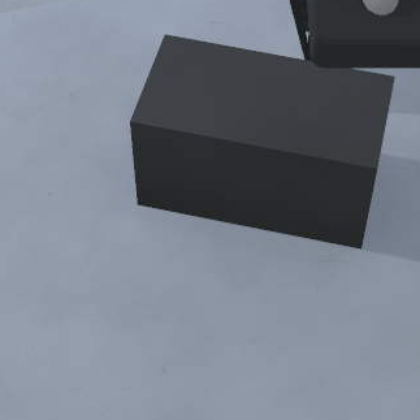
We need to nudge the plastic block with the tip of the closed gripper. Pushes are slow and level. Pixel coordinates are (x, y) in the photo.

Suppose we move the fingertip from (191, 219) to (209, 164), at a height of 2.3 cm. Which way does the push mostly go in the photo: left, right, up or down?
up

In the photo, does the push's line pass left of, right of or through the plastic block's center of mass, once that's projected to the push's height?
Left of it

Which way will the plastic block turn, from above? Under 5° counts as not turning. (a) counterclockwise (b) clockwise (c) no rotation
b
